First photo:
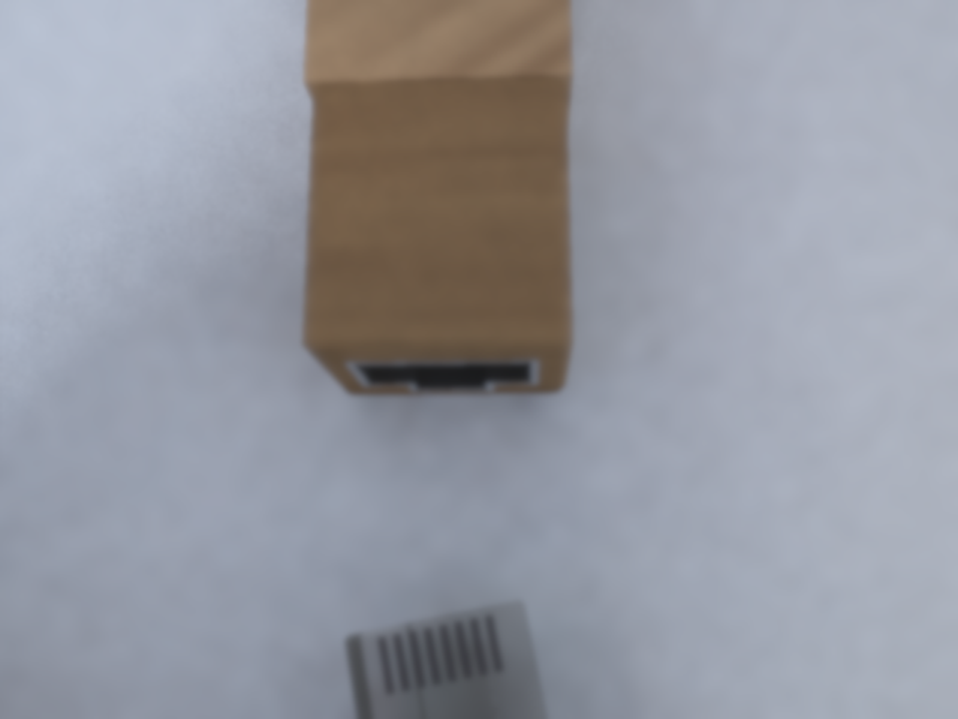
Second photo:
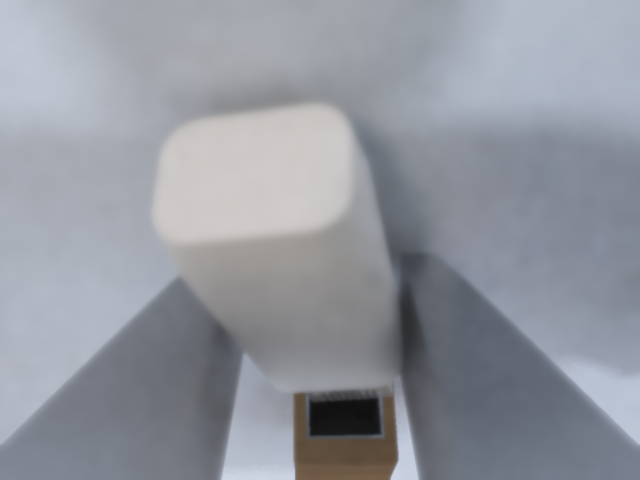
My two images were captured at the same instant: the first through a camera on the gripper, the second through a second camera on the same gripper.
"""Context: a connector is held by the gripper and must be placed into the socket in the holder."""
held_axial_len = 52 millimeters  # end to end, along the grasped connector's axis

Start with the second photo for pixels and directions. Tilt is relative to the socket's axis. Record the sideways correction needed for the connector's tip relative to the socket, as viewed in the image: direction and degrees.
Left, 11°
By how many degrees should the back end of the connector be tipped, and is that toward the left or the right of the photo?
11°, toward the right.
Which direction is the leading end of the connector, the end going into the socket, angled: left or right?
right
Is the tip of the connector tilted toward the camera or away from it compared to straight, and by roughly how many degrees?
Away from the camera, 3°
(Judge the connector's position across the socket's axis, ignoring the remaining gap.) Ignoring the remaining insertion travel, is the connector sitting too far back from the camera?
Yes.
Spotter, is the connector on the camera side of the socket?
No
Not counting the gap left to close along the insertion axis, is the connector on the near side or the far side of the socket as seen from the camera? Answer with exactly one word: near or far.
far
